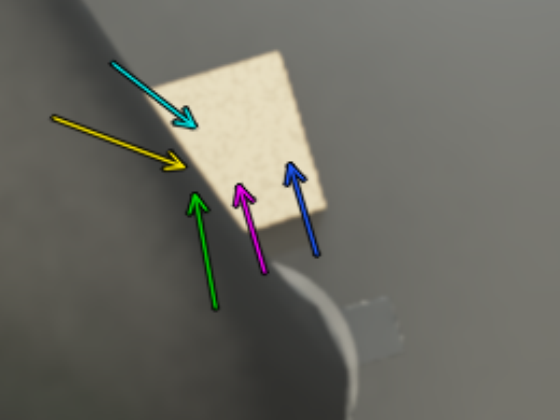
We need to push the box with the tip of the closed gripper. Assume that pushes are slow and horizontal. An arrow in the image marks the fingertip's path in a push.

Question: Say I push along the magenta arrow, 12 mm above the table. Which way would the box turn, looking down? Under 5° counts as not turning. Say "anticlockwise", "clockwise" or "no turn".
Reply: no turn
